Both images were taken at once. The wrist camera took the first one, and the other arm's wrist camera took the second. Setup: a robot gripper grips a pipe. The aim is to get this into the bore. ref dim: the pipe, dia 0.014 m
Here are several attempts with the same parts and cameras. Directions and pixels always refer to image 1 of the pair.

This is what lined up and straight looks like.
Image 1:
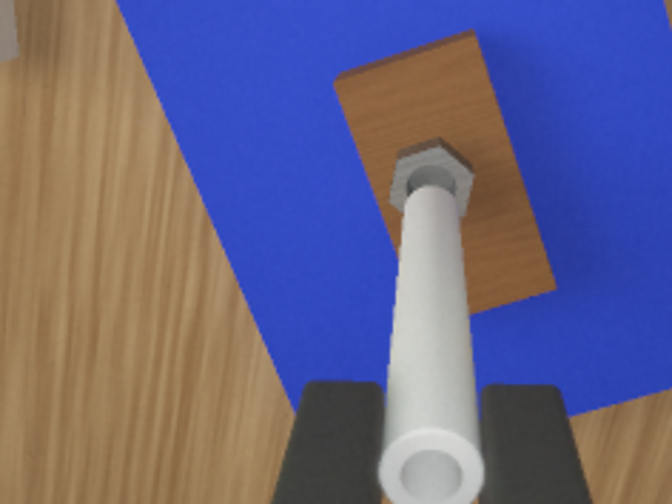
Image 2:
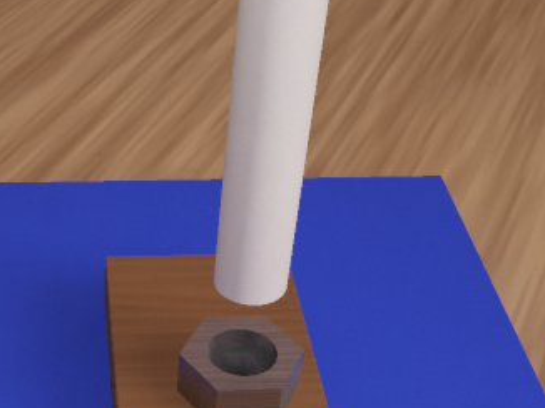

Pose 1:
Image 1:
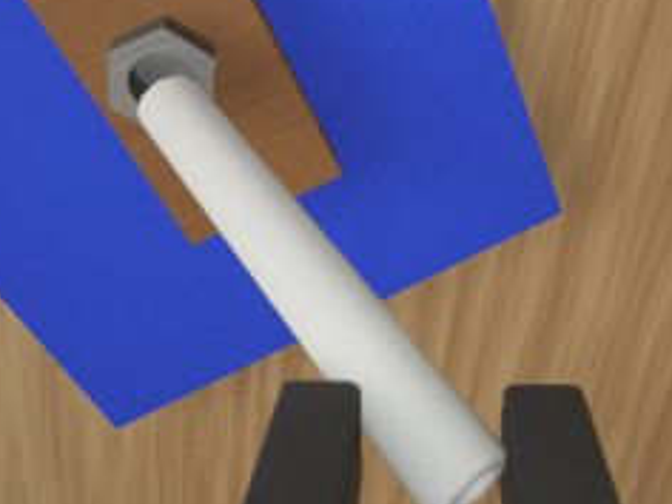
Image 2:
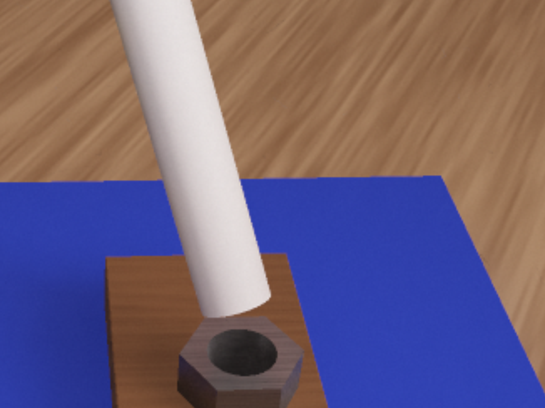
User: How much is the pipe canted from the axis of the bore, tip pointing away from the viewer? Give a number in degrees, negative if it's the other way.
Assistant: -11
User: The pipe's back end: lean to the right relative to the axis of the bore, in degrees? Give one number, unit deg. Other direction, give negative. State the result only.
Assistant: 29

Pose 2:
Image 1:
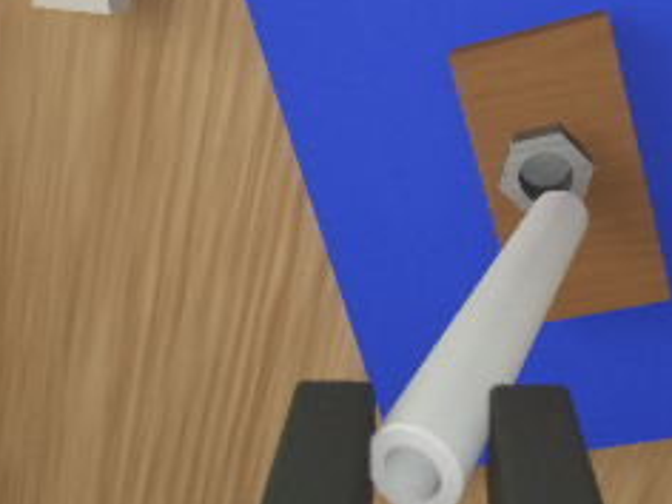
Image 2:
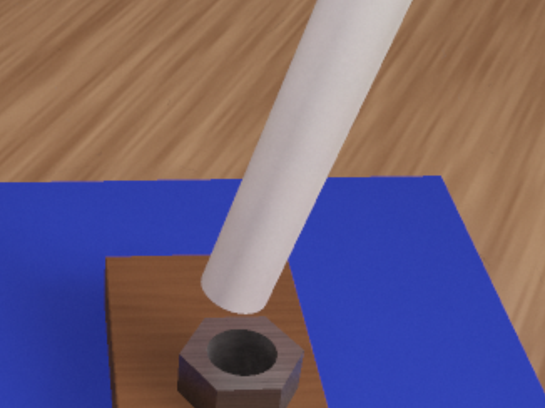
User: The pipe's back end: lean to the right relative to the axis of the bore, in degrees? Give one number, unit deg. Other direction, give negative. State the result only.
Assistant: -14

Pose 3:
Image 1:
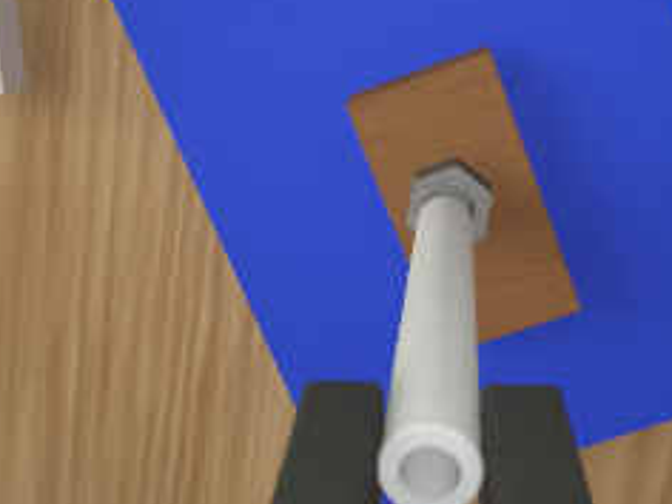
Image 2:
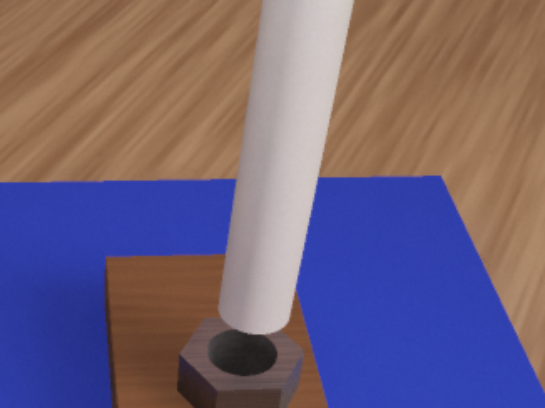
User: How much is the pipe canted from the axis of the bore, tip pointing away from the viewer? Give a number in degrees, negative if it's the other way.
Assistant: 0
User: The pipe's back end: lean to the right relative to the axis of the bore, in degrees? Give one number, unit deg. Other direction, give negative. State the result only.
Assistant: -2
